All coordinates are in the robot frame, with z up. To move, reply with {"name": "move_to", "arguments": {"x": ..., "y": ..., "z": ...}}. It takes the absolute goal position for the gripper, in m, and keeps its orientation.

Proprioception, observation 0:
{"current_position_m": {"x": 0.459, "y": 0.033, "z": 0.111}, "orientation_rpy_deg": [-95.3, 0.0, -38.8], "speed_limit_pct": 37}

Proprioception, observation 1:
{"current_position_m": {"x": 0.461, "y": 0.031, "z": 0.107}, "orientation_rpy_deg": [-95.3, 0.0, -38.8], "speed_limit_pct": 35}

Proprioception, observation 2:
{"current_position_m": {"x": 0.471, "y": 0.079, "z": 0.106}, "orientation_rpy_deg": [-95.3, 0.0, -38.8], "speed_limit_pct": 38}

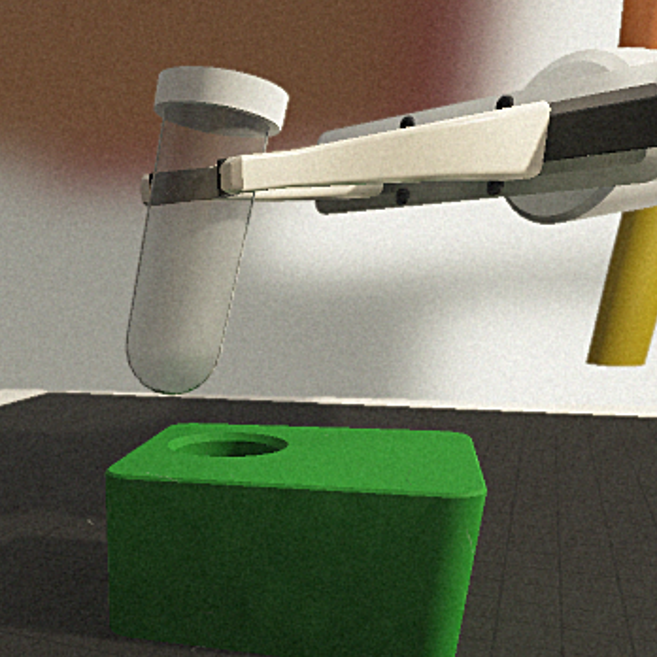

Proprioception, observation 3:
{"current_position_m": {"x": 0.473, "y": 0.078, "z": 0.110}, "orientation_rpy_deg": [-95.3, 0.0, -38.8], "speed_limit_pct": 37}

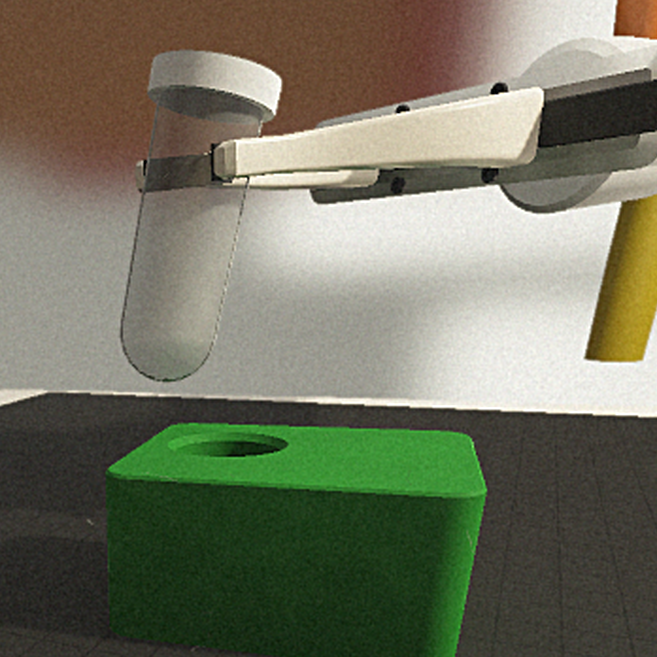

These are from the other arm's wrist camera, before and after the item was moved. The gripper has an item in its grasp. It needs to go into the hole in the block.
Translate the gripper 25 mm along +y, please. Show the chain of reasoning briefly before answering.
Now at {"x": 0.473, "y": 0.078, "z": 0.110}
Move by {"x": 0.000, "y": 0.025, "z": 0.000}
x: 0.473 + 0.000 = 0.473
y: 0.078 + 0.025 = 0.103
z: 0.110 + 0.000 = 0.110
=> {"name": "move_to", "arguments": {"x": 0.473, "y": 0.103, "z": 0.110}}
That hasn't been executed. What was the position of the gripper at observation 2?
{"x": 0.471, "y": 0.079, "z": 0.106}
